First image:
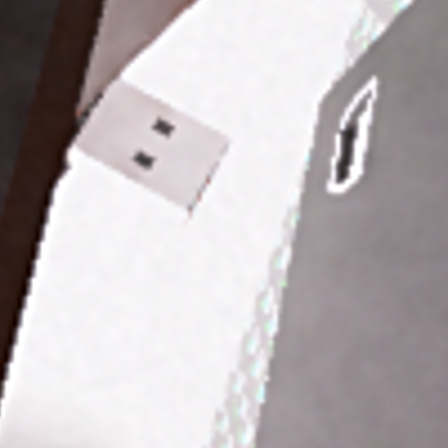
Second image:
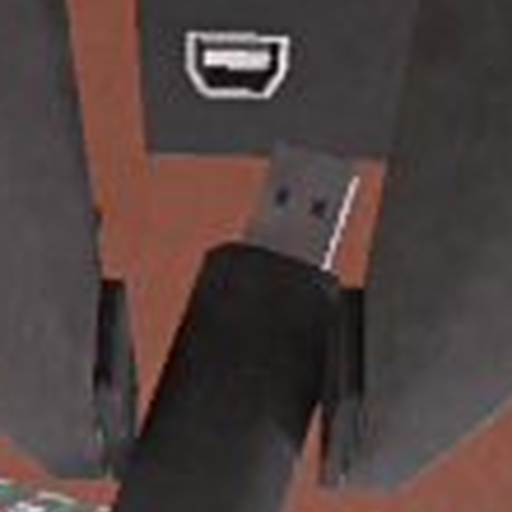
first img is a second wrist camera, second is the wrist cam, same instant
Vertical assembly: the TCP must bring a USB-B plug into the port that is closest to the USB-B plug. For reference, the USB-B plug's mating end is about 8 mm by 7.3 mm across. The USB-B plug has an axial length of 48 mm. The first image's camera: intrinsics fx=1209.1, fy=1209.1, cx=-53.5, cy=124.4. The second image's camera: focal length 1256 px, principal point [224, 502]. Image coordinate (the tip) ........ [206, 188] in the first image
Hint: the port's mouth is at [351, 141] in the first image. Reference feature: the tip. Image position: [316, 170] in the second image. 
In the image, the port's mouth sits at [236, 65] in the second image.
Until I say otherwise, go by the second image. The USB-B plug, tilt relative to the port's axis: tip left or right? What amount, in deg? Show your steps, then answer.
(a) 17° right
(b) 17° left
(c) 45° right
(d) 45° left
Tip at [316, 170]
30 mm back along its center line: [217, 452]
If it were straight, that would be at [313, 458]
The difference has a component of 96.4 px left
At about 11.15 px/mm, that's 96.4 / 11.15 = 8.6 mm
Its back end leans asin(8.6 / 30) = 17° that way, so its tip points right
Answer: a

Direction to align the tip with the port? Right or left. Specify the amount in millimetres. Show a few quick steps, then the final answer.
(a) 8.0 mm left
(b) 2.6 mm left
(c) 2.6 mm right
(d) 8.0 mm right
Tip at [316, 170], port at [236, 65]
Gap along the axis ≈ 11.9 mm
Pushed straight in, it lands at [317, 68]
Its miss has a component of 80.6 px right
Scale that way ≈ 10.03 px/mm
Offset = 80.6 / 10.03 = 8.0 mm
Answer: a

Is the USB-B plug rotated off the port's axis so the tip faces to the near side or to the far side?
near side
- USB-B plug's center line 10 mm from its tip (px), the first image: [108, 134]
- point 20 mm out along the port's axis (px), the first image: [137, 84]
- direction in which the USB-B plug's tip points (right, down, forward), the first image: [0.84, 0.48, -0.24]
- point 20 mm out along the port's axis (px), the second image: [230, 240]
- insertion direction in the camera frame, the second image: [0.03, -0.94, 0.34]
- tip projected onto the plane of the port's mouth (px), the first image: [337, 223]

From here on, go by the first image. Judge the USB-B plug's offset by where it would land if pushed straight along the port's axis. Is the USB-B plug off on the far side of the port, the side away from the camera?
No

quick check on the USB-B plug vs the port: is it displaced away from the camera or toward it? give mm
toward the camera, 2.9 mm

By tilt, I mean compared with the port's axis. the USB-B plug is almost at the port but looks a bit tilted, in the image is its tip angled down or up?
its tip is angled down.

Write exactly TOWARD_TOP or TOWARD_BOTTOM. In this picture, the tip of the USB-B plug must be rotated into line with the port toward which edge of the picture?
TOWARD_TOP
